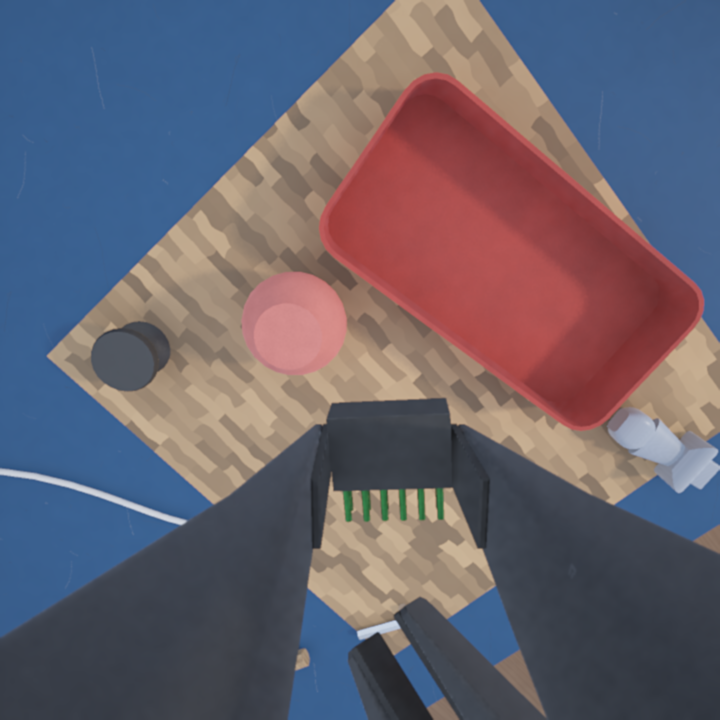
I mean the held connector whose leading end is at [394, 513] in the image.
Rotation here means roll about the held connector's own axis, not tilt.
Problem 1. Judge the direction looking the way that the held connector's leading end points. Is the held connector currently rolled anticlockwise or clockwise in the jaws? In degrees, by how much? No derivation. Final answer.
Clockwise, 3.8°
